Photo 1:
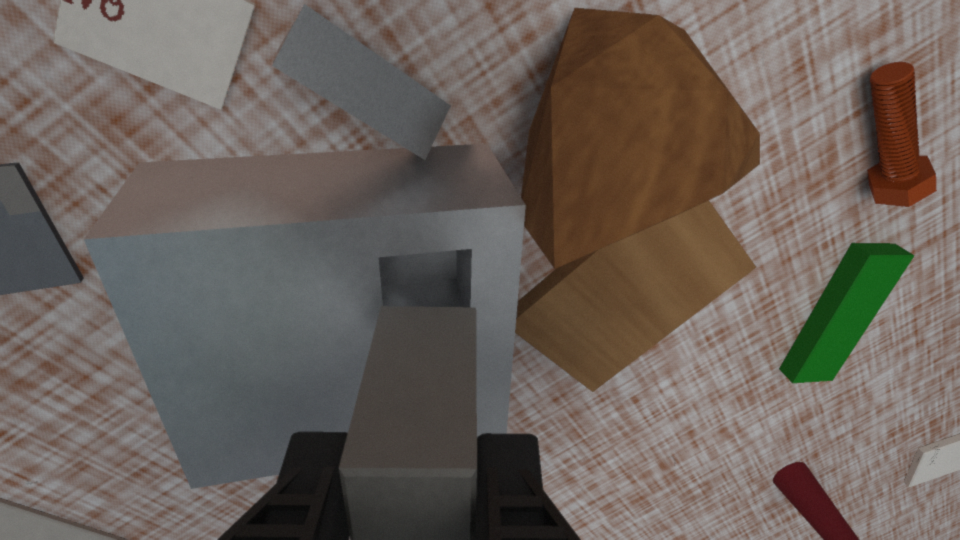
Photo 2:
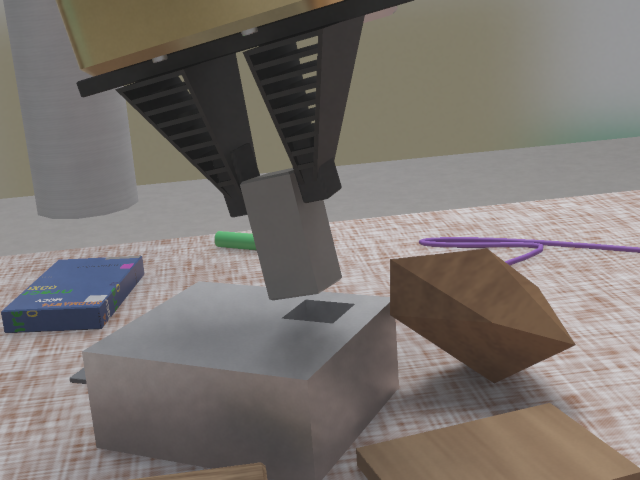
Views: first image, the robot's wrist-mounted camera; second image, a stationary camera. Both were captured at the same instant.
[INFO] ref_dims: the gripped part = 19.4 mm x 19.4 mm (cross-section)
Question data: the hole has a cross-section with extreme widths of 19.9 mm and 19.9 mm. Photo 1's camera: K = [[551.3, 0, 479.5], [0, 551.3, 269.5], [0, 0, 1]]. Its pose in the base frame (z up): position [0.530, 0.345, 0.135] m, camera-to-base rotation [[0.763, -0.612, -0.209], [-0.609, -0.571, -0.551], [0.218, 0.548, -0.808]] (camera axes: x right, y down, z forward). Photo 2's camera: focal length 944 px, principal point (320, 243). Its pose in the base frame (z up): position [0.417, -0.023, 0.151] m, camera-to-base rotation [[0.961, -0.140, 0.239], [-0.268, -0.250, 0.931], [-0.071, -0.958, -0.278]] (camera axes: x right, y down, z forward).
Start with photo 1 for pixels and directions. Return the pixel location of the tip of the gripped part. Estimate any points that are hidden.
(430, 342)

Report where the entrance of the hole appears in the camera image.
(427, 291)

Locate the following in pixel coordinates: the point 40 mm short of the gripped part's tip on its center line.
(411, 506)

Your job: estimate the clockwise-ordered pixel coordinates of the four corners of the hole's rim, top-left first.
(378, 257), (471, 248), (470, 320), (384, 330)

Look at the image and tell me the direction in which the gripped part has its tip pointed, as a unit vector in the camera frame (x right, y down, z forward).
[-0.01, -0.51, 0.86]

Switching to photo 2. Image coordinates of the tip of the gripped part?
(306, 290)

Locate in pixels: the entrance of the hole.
(318, 311)

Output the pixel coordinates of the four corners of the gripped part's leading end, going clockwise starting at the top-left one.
(272, 300), (296, 286), (339, 280), (318, 294)

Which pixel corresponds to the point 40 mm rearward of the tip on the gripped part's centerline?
(278, 177)

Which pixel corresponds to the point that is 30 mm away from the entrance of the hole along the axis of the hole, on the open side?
(312, 229)

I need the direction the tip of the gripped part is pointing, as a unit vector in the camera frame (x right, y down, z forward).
[0.24, 0.96, 0.13]

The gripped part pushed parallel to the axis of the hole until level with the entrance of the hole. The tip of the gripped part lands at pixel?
(308, 317)

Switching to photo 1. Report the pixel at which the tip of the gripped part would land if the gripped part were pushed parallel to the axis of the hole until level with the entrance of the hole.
(423, 313)

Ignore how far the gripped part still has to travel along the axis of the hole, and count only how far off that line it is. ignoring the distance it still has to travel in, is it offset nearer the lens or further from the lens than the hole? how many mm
further from the lens, 6.1 mm

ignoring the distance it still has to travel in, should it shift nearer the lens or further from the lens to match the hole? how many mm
nearer the lens, 6.1 mm

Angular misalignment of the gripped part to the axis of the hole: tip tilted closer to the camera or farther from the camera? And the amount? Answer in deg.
farther, 5.3 degrees

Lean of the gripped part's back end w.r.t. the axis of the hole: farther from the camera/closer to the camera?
closer
